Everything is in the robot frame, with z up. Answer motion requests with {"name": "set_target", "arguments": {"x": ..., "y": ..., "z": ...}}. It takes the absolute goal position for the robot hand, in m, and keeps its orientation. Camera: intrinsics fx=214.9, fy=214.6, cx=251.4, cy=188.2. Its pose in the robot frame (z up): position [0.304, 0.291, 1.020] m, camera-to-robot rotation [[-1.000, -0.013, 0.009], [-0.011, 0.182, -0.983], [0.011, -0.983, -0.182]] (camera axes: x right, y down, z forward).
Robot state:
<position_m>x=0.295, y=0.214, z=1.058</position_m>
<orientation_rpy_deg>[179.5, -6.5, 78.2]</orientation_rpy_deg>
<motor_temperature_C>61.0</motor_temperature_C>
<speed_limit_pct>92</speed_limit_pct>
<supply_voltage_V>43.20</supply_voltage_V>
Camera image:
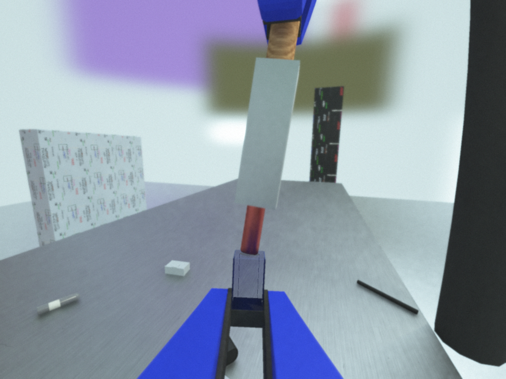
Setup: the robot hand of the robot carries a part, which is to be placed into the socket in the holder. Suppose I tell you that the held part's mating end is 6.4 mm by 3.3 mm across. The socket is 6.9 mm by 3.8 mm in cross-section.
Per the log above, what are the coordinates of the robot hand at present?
x=0.295, y=0.214, z=1.058
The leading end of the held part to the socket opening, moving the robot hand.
{"name": "set_target", "arguments": {"x": 0.295, "y": 0.214, "z": 1.058}}
